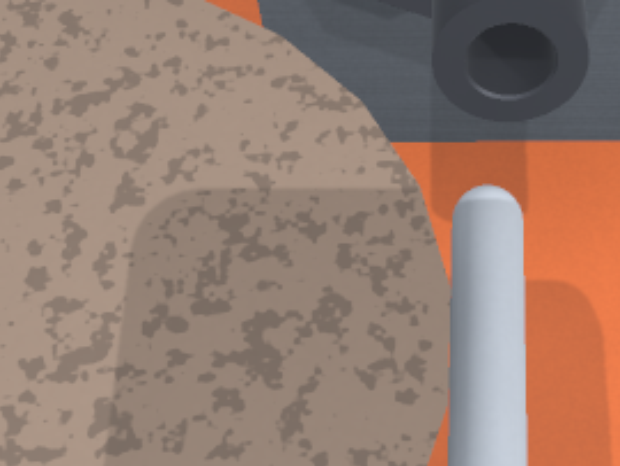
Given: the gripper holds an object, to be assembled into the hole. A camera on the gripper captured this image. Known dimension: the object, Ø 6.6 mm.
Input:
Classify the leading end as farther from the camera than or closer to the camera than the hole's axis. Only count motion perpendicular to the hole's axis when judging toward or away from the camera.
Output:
Farther
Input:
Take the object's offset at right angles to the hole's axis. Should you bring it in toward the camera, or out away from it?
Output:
In toward the camera
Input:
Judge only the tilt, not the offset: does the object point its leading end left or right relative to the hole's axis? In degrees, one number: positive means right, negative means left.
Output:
+1
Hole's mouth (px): [510, 62]
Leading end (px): [487, 195]
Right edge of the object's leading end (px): [503, 194]
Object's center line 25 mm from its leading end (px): [487, 425]
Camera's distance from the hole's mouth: 10.7 cm
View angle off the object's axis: 48 deg
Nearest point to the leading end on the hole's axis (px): [512, 109]
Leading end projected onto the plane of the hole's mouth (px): [486, 151]
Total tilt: 2 deg
